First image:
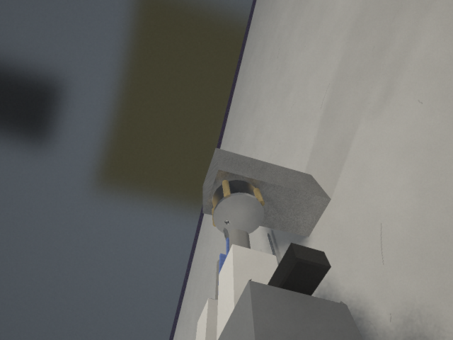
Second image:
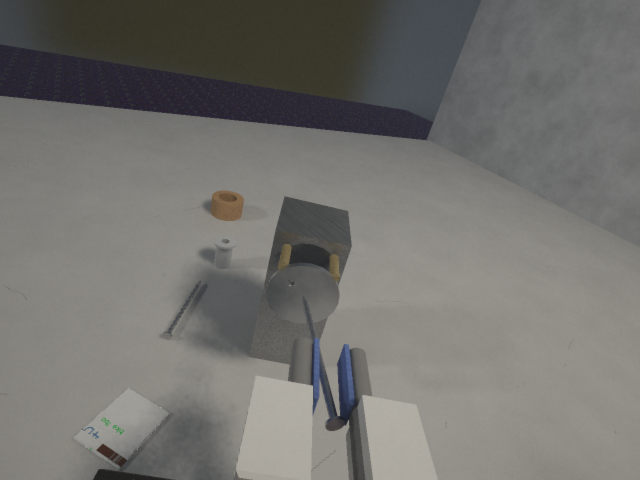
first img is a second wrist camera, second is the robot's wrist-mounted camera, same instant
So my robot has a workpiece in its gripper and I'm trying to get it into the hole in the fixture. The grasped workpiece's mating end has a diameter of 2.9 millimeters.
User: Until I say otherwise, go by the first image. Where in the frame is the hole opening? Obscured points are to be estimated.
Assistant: [226, 222]
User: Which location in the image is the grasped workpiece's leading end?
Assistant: [224, 227]
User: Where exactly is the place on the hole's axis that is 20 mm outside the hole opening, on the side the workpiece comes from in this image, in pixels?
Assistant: [229, 241]
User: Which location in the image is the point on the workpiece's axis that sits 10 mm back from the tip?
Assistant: [226, 235]
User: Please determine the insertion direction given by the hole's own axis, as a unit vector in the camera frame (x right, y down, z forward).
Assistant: [-0.08, -0.44, 0.89]
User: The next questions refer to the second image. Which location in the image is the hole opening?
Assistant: [291, 283]
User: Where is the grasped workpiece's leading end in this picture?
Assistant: [303, 296]
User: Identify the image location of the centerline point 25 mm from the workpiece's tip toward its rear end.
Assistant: [313, 338]
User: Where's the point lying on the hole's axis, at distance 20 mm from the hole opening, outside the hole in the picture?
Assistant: [287, 310]
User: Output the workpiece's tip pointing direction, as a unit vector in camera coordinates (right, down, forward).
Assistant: [-0.20, -0.53, 0.82]
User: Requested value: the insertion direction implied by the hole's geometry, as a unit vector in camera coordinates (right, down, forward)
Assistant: [0.02, -0.50, 0.87]
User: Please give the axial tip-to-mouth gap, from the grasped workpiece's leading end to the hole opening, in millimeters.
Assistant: 14.3
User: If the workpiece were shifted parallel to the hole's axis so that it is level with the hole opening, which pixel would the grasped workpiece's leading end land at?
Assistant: [305, 277]
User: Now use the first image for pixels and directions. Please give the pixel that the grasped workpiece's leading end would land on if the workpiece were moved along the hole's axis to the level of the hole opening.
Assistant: [222, 214]
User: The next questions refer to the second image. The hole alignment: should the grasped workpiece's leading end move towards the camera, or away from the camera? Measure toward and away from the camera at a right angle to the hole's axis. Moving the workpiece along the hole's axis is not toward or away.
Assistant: Away
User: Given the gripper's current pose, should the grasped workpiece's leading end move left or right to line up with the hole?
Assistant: Left
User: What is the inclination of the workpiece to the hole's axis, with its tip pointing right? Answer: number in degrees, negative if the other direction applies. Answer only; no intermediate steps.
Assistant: -13
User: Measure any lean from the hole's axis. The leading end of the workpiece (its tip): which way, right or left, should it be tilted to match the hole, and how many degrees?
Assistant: Right, 13°
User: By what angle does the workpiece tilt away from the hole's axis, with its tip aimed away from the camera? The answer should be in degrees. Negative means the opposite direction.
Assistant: -1
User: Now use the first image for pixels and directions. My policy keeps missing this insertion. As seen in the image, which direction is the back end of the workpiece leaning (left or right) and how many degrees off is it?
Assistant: Right, 5 degrees
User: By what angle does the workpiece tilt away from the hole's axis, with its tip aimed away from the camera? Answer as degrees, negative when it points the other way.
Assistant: 12
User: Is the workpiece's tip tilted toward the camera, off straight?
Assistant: No.
